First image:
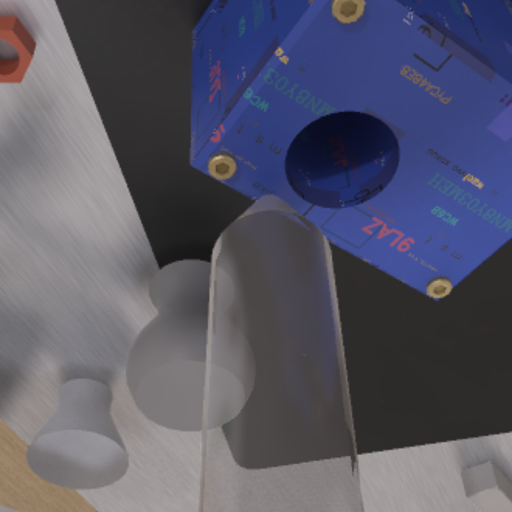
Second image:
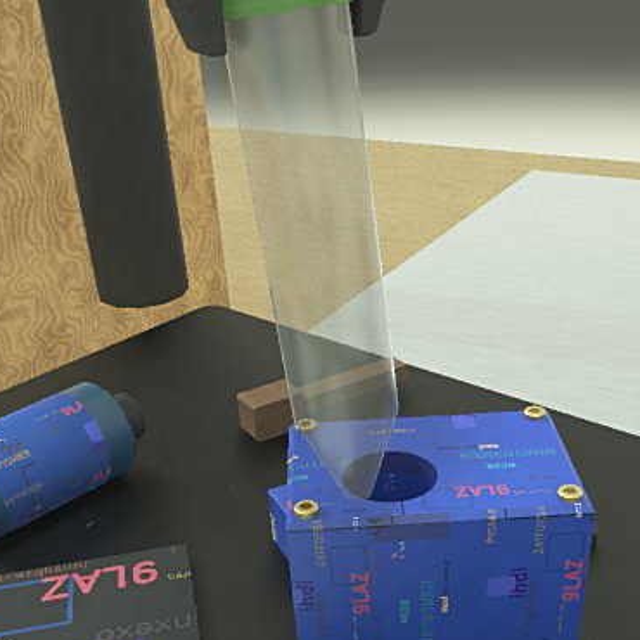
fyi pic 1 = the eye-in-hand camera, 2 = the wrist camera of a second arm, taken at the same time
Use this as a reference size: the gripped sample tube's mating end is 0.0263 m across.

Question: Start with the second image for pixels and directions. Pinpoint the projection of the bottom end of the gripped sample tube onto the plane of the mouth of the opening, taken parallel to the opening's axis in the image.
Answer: (359, 511)
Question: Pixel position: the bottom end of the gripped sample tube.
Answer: (359, 494)
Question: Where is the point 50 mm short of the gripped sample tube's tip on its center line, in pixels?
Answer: (330, 309)
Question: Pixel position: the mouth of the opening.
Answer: (389, 475)
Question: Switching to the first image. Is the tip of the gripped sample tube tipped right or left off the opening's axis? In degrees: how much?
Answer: Right, 1°
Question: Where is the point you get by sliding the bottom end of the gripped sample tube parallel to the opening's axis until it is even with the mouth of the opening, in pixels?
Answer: (268, 193)
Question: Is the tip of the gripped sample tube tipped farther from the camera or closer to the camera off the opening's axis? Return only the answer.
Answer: Farther
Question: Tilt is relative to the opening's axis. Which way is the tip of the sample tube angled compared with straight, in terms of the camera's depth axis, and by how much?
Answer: Away from the camera, 7°
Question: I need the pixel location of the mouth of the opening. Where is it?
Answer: (341, 162)
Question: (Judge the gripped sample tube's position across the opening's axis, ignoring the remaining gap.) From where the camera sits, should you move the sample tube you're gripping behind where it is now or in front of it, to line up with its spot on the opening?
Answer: In front
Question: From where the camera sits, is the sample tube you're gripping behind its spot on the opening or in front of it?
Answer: Behind
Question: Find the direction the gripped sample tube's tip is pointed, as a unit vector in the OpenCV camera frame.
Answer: [0.04, -0.67, 0.74]
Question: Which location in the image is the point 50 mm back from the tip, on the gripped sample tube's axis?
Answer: (274, 339)
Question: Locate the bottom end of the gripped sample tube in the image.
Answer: (269, 206)
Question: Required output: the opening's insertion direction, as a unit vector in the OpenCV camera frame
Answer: [0.00, -0.76, 0.66]
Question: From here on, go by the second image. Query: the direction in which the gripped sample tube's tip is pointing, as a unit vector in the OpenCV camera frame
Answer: [0.13, 0.85, 0.50]
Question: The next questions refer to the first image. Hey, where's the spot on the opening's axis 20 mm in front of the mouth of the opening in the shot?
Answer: (351, 215)
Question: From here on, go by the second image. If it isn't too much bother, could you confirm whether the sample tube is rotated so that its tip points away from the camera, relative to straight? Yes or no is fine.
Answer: No
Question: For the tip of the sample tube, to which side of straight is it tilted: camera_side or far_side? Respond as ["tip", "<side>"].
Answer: ["tip", "camera_side"]
